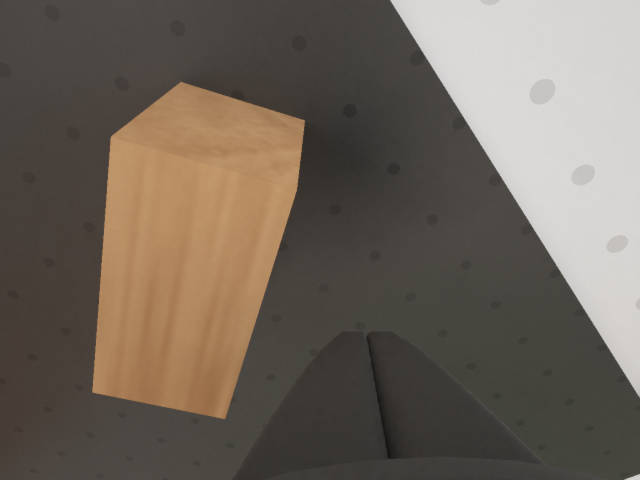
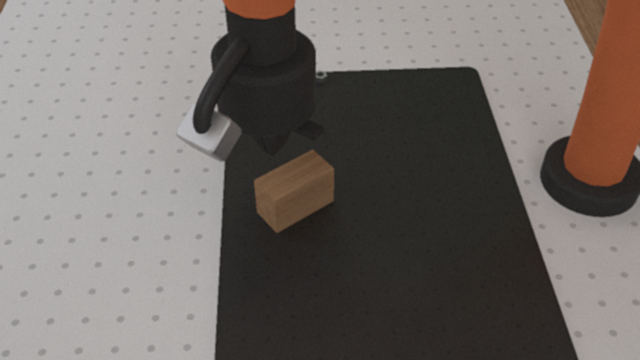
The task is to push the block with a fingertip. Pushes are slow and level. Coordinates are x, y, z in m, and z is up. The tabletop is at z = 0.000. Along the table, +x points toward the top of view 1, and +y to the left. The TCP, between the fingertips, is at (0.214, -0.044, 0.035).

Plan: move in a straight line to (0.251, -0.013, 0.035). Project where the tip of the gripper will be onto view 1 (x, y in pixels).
(212, 196)

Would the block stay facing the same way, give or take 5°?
No

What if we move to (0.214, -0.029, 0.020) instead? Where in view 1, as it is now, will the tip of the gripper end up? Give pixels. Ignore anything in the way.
(304, 299)

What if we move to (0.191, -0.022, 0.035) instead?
(278, 407)

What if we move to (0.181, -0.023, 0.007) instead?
(287, 356)

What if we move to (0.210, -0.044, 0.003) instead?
(356, 274)

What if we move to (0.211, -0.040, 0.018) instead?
(348, 305)
